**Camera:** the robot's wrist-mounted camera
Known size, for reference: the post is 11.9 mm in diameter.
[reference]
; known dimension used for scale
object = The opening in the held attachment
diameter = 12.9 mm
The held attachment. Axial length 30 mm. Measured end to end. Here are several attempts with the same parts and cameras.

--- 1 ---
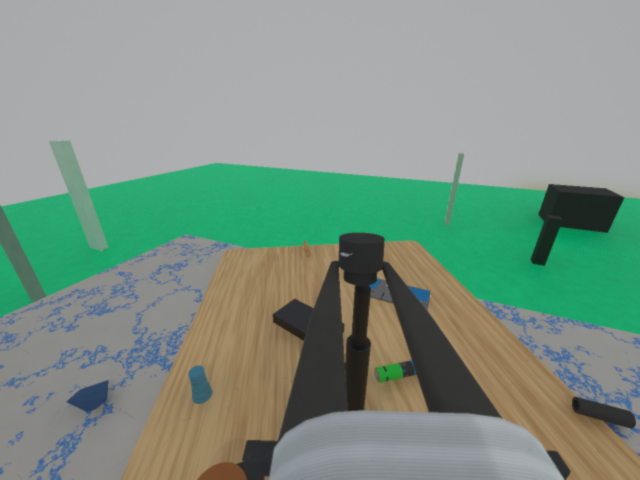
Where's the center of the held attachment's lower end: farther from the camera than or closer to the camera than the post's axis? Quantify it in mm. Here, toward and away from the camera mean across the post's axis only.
closer, 0.9 mm
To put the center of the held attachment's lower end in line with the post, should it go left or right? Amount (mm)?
right, 2.5 mm
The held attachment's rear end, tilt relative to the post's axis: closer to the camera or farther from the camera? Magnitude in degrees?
farther, 9.9°
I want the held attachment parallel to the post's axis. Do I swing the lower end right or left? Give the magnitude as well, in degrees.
left, 1.8°

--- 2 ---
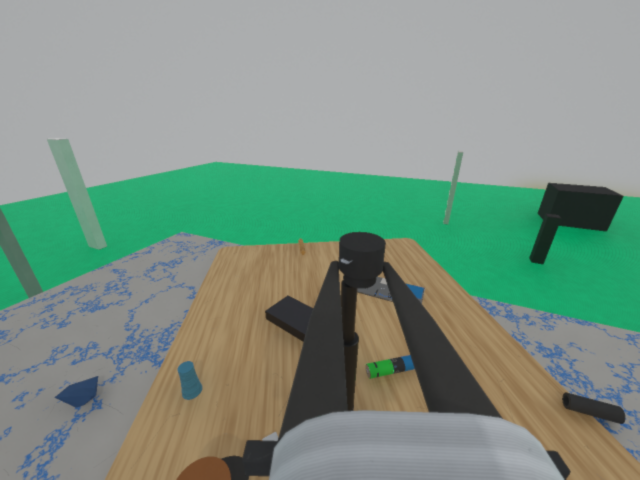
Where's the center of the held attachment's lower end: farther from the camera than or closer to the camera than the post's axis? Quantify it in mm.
farther, 1.6 mm
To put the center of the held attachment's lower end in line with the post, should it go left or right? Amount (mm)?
left, 6.8 mm
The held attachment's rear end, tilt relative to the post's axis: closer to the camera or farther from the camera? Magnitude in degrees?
closer, 0.8°
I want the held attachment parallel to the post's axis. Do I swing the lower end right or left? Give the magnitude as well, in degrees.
right, 0.1°
